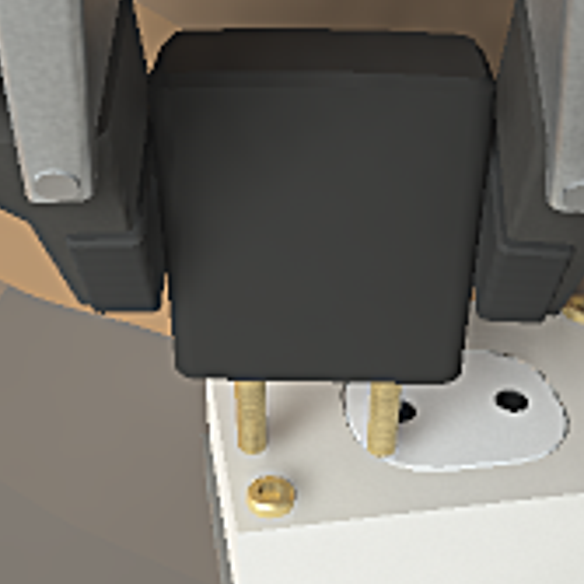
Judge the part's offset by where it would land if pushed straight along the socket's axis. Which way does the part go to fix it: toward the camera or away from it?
Away from the camera, 15.0 mm.
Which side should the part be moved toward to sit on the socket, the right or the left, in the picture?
right
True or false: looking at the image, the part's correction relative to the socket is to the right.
True
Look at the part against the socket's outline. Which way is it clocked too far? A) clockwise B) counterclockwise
A
